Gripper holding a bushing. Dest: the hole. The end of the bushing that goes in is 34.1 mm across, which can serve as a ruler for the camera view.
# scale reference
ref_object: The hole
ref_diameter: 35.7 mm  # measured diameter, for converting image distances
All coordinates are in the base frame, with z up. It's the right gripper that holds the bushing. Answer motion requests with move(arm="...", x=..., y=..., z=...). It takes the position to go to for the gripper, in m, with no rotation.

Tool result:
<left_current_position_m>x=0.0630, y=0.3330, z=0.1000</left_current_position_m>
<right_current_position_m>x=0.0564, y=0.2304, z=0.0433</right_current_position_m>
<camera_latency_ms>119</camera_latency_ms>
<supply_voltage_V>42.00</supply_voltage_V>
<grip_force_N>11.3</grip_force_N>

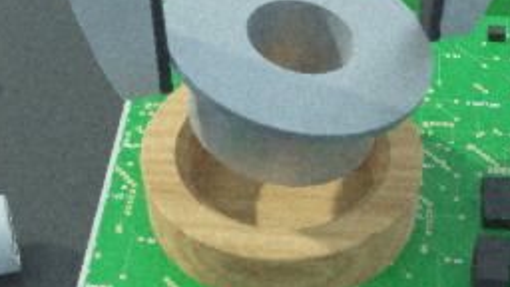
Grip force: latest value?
11.3 N

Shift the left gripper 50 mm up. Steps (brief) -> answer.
Now at x=0.0630, y=0.3330, z=0.1000
Move by x=0.0000, y=0.0000, z=0.0500
x: 0.0630 + 0.0000 = 0.0630
y: 0.3330 + 0.0000 = 0.3330
z: 0.1000 + 0.0500 = 0.1500
So: move(arm="left", x=0.0630, y=0.3330, z=0.1500)
